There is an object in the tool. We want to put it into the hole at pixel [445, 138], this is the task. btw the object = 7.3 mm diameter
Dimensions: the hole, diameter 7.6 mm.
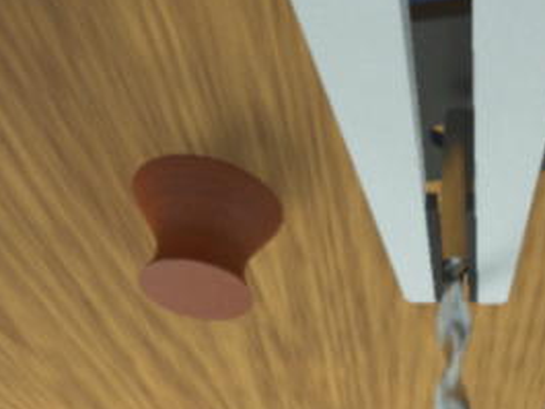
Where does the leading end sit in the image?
(460, 117)
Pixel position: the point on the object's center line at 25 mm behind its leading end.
(457, 210)
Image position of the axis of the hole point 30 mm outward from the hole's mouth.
(442, 244)
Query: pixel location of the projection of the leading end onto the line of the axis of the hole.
(445, 152)
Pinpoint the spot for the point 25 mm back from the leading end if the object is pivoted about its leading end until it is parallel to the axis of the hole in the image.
(457, 210)
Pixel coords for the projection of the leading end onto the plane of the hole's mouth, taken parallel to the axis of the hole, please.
(460, 102)
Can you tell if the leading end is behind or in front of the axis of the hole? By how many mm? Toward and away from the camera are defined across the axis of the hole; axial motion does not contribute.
In front, 11.2 mm
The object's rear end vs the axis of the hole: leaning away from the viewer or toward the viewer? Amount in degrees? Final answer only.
0°
